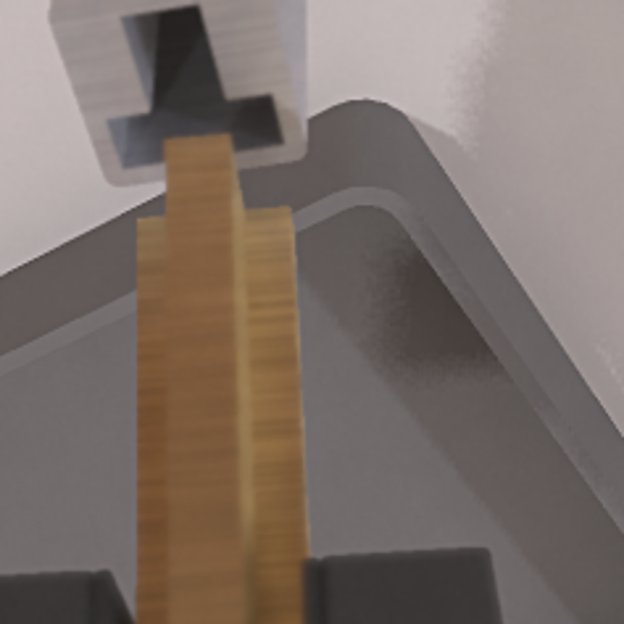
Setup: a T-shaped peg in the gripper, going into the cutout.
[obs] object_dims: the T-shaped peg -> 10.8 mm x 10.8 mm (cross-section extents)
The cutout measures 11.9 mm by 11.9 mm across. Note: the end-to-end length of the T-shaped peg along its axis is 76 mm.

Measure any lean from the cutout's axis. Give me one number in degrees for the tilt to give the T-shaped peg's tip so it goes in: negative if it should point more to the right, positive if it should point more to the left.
-4°
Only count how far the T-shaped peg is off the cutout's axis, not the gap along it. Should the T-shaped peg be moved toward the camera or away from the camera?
toward the camera
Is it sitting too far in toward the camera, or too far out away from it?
Too far out away from it
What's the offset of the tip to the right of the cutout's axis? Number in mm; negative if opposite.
2.3
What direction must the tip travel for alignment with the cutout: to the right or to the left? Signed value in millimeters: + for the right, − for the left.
-2.3
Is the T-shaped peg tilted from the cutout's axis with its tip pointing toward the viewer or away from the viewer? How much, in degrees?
11° toward
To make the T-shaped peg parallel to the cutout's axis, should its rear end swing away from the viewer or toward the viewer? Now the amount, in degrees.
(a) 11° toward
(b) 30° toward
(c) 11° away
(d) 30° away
a
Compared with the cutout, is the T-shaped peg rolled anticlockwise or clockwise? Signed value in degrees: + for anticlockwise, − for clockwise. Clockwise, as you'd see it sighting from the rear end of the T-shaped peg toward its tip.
-6
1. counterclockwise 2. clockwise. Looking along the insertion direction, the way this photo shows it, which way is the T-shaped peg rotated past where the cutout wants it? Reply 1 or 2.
2
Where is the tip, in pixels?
(209, 191)
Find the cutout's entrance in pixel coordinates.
(182, 86)
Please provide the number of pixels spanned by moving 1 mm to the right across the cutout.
14.7
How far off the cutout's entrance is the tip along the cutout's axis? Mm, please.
5.2 mm
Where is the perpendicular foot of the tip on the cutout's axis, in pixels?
(178, 133)
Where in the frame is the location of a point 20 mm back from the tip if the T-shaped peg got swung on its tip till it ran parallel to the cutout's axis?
(198, 395)
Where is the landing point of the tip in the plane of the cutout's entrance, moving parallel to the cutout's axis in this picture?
(211, 145)
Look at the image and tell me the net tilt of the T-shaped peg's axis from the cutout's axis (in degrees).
11
